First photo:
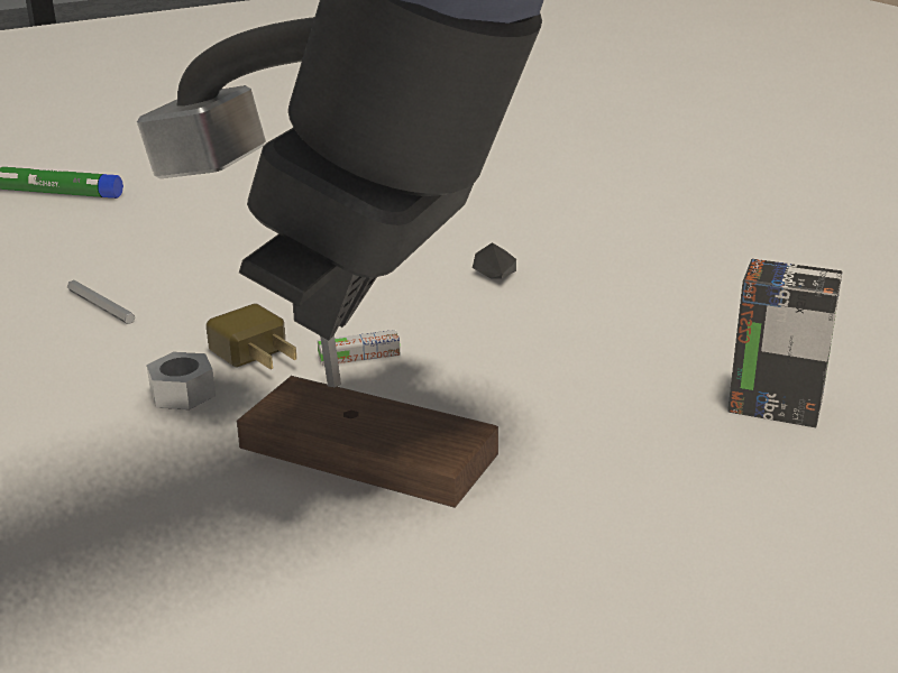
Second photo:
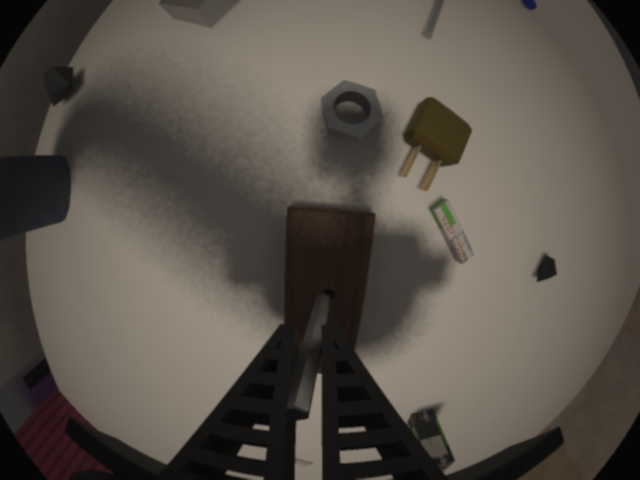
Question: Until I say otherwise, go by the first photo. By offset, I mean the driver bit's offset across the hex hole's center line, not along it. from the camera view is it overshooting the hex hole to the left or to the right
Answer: to the left

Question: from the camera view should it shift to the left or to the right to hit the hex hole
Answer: to the right

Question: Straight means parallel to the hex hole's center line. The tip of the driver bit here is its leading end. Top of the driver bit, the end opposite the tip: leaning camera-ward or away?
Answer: Camera-ward

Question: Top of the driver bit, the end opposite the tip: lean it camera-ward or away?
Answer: Away

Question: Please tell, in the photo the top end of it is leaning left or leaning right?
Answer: left
